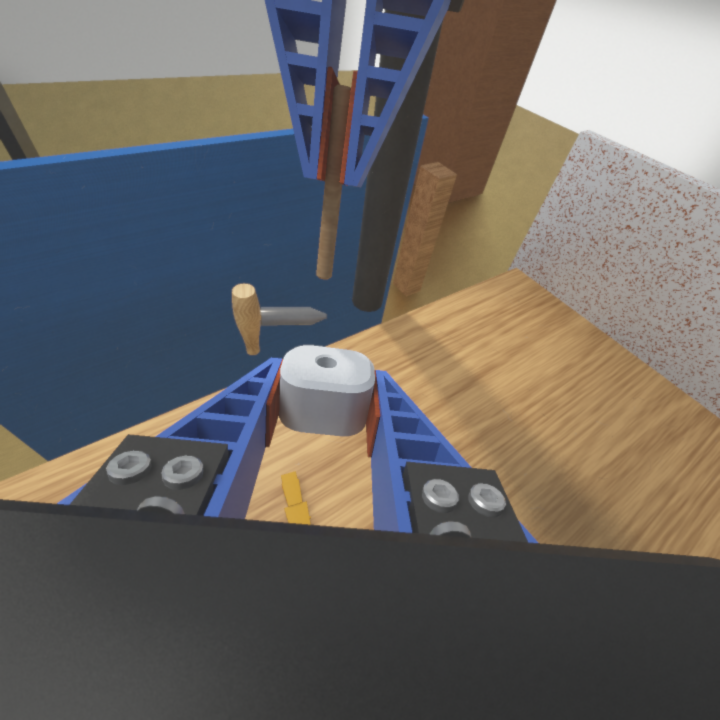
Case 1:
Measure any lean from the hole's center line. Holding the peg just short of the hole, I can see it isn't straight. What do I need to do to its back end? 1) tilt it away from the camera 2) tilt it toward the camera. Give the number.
2

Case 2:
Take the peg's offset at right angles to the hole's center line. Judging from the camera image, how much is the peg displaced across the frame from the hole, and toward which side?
3.2 mm toward the left

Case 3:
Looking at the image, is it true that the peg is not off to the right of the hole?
Yes

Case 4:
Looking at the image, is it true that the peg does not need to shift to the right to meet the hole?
No

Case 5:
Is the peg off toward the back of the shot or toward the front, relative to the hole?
Toward the back

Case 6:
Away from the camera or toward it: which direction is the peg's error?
Away from the camera.
